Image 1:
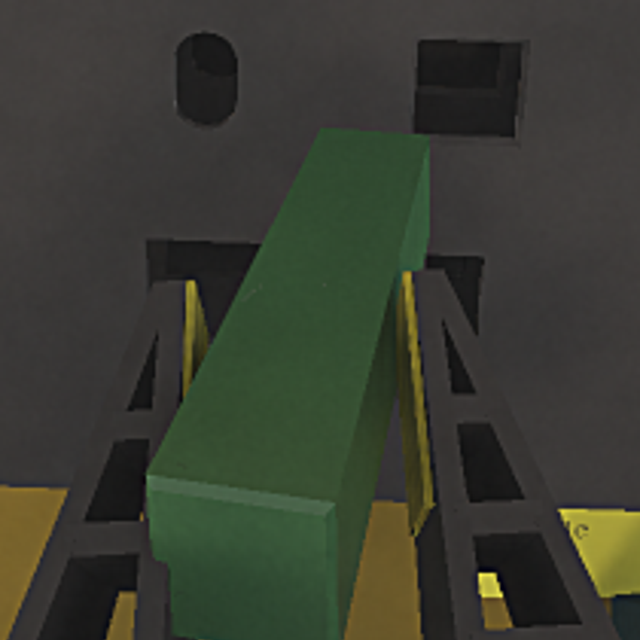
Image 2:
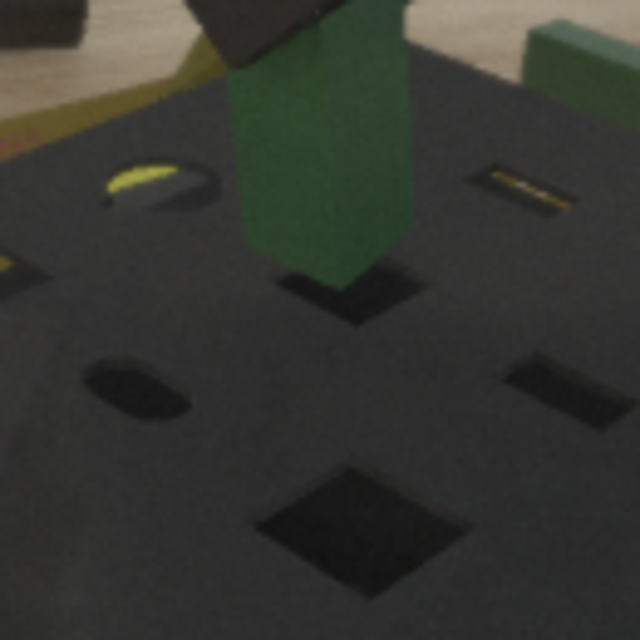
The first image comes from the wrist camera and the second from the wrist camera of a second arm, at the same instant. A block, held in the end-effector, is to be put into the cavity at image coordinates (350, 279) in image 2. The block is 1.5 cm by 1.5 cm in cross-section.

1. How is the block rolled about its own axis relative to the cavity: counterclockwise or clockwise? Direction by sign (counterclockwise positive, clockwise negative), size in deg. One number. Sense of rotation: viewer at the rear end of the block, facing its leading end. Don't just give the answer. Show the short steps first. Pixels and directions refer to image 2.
Across its leading end, its midline runs from [288, 223] to [374, 261]
Matched to the cavity, that would run from [290, 222] to [372, 262]
So it's rolled about 3° counterclockwise
=> 3
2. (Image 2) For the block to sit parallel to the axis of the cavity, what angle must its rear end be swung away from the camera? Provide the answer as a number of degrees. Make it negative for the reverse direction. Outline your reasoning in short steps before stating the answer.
If it were straight, the block would be seen about 61° from end-on
It's seen about 53° from end-on
Its rear end leans 61 - 53 = 8° towards the camera, so its leading end points away from the camera
=> 8
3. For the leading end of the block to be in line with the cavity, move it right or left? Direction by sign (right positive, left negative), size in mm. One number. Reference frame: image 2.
2.9
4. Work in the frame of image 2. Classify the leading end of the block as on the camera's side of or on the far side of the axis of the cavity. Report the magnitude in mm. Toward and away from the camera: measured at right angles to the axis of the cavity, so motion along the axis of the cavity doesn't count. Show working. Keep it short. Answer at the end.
Image 2: leading end at [330, 242], cavity at [350, 279]
Image 1: leading end at [376, 179], cavity at [467, 92]
Let g be the gap along the axis, d the offset away from image 2's camera, and s the offset to the right in image 2
s ≈ -2.9 mm
In image 2 it looks 4.4 mm out along the axis: 0.86 g + 0.51 d = 4.4
In image 1 it looks -15.5 mm across the axis (right is positive): 0.94 d + 0.33 s = -15.5
Solving: g = 14.3 mm, d = -15.5 mm
=> 15.5 mm to the camera's side
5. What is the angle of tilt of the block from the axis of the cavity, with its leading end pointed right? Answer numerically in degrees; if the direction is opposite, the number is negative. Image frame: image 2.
7
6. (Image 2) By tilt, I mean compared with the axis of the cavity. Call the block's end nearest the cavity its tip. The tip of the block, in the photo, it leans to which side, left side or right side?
right
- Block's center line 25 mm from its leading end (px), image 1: [341, 281]
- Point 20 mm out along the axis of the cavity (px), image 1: [486, 153]
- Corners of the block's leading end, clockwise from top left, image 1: [327, 130], [425, 137], [425, 228], [328, 219]
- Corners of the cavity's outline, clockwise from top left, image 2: [268, 276], [344, 239], [430, 281], [355, 322]
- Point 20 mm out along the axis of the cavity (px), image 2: [361, 147]
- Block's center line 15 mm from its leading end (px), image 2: [323, 142]
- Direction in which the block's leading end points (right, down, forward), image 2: [0.08, 0.80, 0.59]
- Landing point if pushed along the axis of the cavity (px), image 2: [323, 338]
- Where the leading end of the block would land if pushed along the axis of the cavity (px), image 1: [373, 134]
